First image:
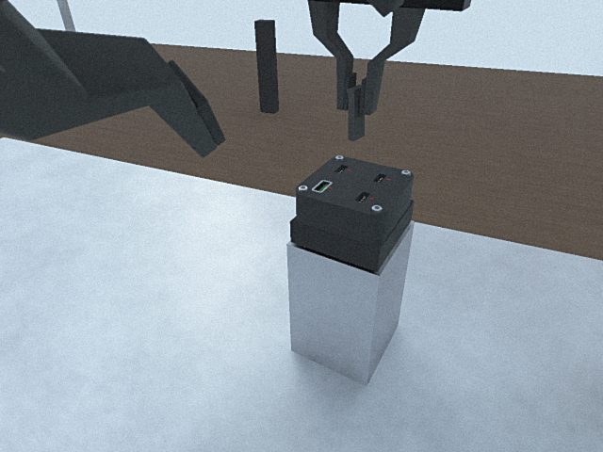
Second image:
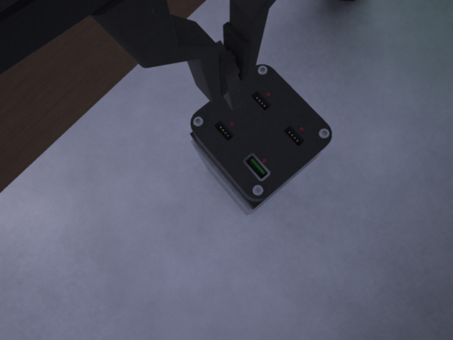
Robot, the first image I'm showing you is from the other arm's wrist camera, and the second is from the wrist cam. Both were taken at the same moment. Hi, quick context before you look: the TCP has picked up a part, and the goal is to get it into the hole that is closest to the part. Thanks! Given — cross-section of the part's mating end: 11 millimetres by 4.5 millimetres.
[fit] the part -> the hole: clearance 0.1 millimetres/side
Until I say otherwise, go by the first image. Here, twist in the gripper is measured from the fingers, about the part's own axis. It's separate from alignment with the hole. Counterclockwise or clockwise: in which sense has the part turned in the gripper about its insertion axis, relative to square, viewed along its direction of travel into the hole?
Clockwise
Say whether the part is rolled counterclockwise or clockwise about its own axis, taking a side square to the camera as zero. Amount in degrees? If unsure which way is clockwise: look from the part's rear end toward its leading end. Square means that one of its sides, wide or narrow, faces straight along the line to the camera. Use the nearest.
Clockwise, 34.6°
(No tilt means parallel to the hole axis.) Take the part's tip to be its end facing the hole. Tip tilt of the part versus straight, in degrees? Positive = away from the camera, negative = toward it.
-2.8°
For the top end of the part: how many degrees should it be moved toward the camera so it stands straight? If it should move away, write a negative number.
+2.8°
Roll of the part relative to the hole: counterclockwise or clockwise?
Clockwise
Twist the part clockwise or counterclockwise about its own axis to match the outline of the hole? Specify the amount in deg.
Counterclockwise, 10.7°
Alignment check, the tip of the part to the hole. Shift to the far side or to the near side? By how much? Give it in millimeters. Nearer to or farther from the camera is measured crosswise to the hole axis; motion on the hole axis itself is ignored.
Far side, 0.5 mm
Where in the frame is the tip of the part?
(356, 138)
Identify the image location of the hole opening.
(341, 169)
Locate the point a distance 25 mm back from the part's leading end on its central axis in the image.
(356, 95)
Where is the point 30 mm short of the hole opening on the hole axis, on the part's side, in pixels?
(343, 122)
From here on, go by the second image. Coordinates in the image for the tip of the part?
(231, 98)
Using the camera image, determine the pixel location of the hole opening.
(224, 130)
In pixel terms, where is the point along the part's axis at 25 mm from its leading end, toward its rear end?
(224, 66)
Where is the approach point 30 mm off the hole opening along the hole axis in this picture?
(220, 104)
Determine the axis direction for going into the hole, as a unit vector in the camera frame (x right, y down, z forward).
[0.03, 0.19, 0.98]
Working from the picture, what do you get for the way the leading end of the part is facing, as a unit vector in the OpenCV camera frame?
[0.10, 0.17, 0.98]
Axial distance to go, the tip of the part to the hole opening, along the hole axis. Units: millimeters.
20.9 mm
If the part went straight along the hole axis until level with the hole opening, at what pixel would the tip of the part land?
(231, 117)
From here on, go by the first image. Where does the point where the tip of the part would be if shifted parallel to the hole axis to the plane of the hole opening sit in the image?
(354, 169)
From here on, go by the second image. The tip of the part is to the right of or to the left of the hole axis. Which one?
Right
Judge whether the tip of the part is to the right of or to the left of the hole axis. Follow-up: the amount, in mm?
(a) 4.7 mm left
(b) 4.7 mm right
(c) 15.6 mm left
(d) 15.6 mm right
b
